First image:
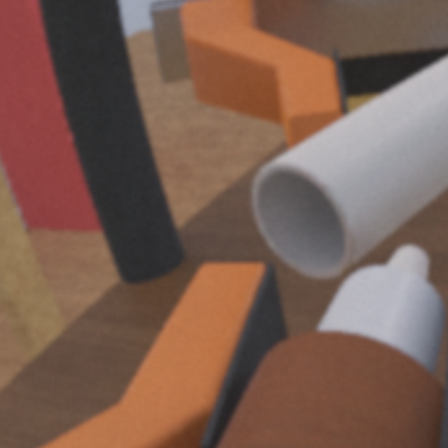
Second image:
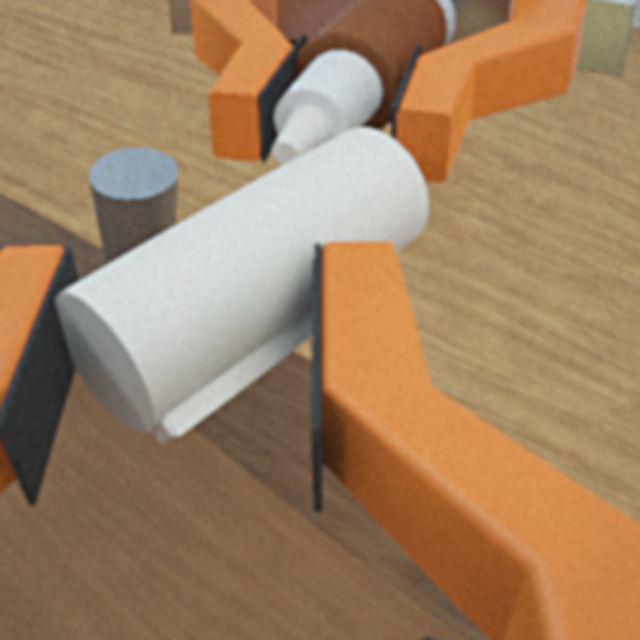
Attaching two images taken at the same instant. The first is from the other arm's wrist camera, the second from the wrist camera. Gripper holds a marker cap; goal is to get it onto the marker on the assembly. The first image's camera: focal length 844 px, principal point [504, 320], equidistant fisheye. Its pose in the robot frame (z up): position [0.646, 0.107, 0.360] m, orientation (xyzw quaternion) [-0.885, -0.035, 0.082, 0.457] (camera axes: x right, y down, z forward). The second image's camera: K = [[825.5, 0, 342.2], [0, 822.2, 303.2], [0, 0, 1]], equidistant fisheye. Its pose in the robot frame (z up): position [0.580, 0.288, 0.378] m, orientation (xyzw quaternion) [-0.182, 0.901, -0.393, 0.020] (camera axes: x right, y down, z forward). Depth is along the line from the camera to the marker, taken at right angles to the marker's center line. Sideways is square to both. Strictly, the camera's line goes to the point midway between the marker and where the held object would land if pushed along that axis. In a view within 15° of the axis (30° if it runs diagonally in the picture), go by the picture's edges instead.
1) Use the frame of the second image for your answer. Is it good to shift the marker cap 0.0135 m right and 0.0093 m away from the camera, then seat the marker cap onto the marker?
No. That move goes the wrong way. Tilt the marker cap's back end 17 degrees right and 12 degrees towards the camera, pivoting on its leading end. Shift the marker cap 0.0135 m left and 0.0093 m away from the camera. Then push it straight on.
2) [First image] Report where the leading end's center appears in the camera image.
[299, 222]
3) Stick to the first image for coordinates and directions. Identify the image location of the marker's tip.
[411, 260]
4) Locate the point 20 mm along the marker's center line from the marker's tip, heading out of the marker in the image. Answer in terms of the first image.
[442, 181]
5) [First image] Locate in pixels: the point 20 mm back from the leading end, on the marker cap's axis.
[387, 160]
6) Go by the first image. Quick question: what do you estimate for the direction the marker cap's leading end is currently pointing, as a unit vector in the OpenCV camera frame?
[-0.48, 0.54, -0.70]
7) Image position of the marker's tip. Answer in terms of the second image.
[285, 154]
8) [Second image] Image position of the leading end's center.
[378, 186]
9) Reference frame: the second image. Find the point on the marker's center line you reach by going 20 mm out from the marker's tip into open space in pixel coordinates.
[225, 223]
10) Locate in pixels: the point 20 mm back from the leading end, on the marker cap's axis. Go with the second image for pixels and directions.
[276, 250]
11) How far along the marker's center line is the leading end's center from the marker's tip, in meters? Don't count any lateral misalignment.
0.0057 m
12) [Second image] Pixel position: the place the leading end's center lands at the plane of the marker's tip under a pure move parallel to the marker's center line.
[390, 167]
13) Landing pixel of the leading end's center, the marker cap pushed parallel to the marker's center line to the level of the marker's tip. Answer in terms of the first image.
[285, 246]
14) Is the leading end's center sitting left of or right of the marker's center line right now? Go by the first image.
left
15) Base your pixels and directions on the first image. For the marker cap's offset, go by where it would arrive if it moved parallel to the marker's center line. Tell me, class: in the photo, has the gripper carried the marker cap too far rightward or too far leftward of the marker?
It has carried it too far leftward.
